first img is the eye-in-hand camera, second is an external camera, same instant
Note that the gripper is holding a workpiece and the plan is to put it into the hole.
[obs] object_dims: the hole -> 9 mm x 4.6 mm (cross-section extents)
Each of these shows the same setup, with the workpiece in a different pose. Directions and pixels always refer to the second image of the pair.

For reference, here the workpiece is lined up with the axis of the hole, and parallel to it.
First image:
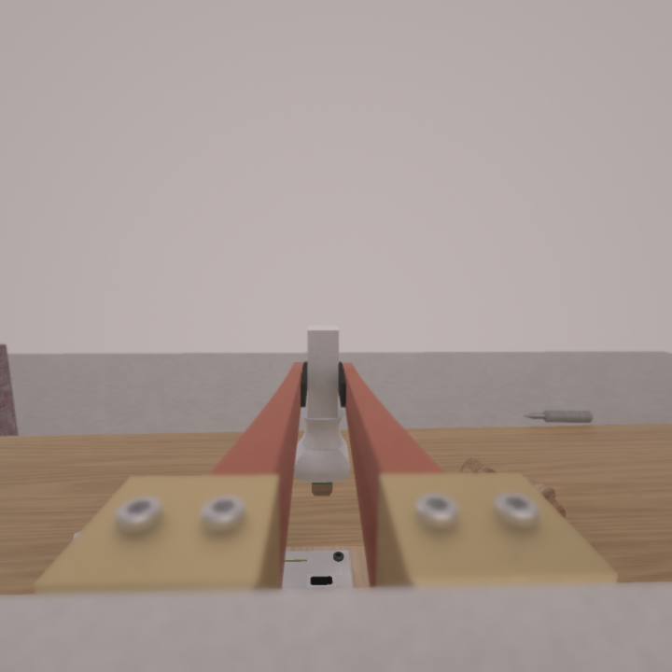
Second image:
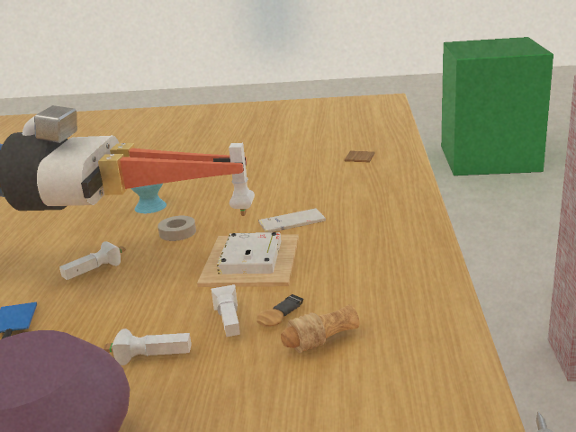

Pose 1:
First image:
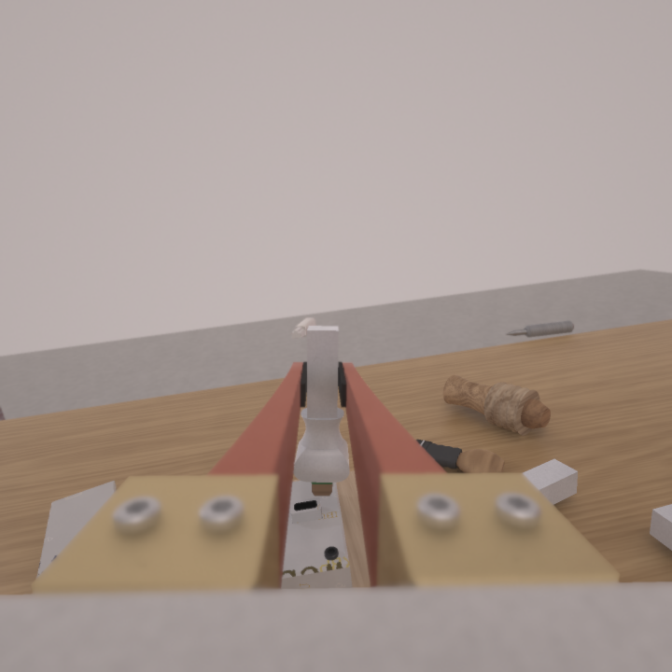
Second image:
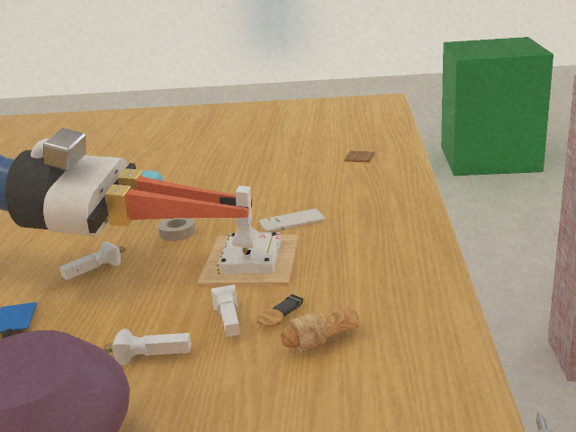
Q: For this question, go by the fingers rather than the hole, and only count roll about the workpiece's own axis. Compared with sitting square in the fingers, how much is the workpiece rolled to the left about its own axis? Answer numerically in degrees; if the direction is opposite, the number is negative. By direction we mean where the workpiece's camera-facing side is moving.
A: 2
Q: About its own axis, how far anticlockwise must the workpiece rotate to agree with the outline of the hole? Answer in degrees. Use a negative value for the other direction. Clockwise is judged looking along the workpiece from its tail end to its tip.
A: 5
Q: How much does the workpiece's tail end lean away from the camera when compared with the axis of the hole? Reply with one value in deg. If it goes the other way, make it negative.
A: -8
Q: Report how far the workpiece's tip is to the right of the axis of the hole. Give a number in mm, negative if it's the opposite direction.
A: -2.0
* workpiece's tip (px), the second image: (245, 251)
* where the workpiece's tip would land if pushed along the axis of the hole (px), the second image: (246, 255)

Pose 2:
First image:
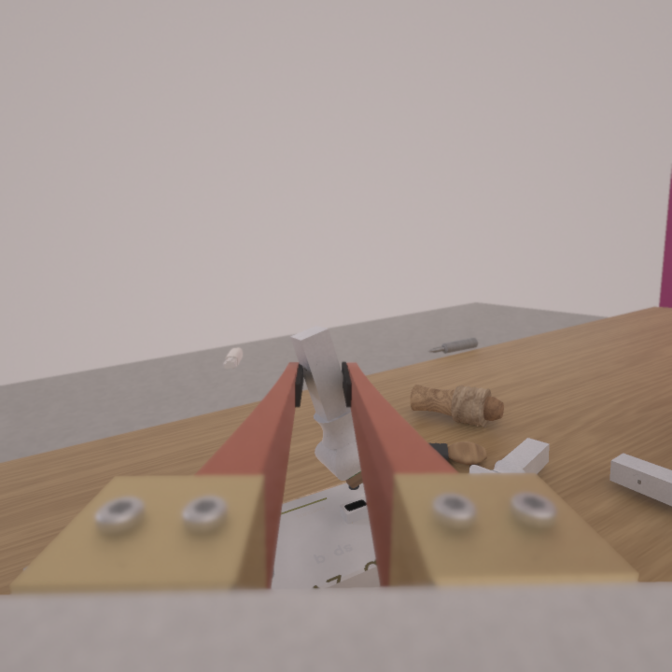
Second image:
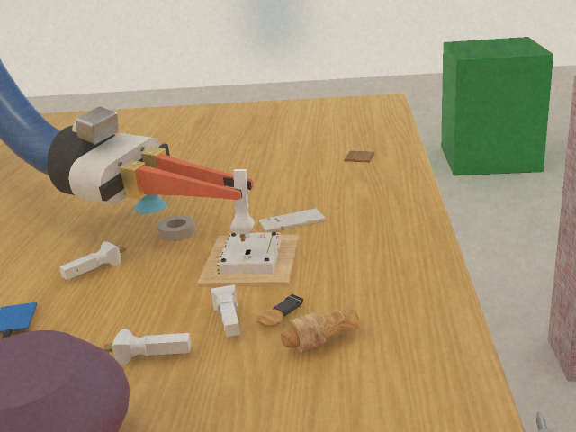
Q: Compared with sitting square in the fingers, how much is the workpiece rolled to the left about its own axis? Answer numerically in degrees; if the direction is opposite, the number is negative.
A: -26
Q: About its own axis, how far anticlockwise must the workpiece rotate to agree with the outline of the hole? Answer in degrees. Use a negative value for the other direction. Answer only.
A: -3
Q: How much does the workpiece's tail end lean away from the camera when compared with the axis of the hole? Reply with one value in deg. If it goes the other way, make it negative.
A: 12
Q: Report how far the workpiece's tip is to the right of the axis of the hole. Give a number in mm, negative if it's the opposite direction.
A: -3.1
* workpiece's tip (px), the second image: (243, 240)
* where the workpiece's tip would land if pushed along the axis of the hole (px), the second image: (244, 252)

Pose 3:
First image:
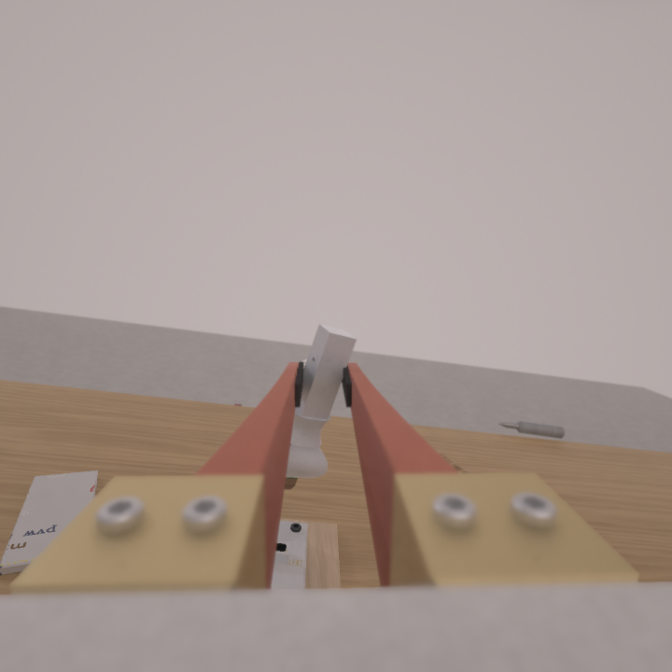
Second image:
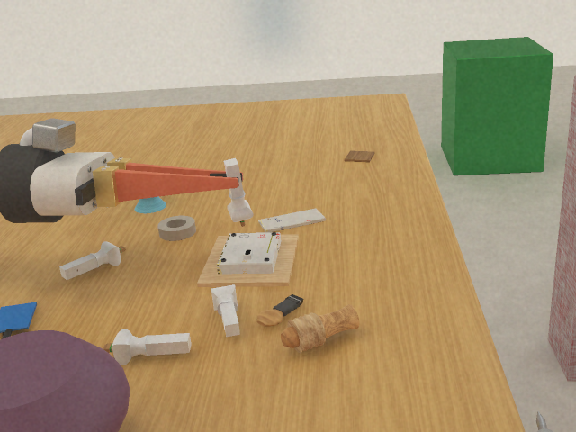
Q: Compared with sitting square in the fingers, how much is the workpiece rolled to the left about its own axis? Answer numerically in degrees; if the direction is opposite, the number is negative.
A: -22
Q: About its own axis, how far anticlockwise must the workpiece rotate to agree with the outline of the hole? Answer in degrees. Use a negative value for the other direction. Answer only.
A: -22
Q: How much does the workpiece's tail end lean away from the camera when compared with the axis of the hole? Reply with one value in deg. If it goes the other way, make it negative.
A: -10
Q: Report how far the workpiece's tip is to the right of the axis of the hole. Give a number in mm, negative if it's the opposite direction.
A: -2.0
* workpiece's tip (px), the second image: (242, 224)
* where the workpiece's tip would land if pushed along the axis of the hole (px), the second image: (245, 252)

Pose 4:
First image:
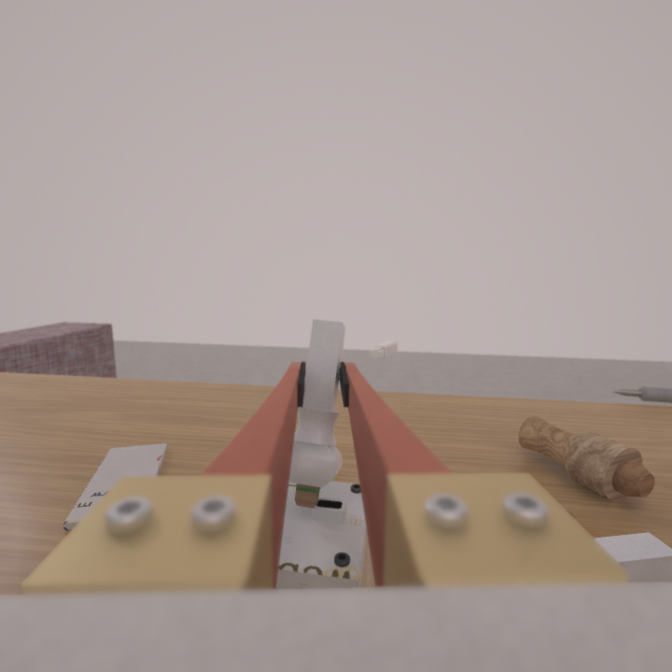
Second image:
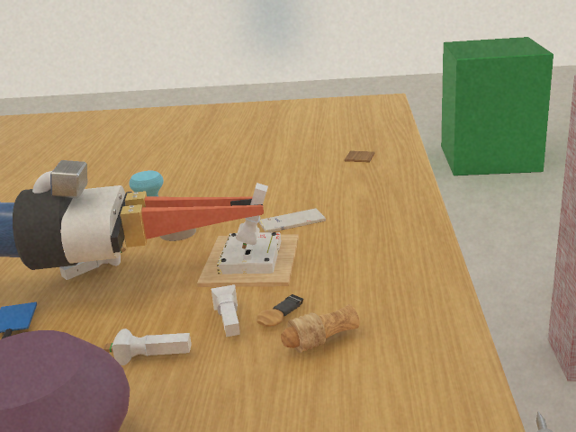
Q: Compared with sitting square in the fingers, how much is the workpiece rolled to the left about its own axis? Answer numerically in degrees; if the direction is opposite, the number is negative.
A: 9
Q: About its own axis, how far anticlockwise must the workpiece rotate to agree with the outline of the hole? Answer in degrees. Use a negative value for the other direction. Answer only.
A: -1
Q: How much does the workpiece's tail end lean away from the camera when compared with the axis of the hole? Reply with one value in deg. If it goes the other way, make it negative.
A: -8
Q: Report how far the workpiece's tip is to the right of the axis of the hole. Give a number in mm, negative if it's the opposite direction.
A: -3.0
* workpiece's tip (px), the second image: (244, 247)
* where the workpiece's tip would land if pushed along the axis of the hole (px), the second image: (244, 248)
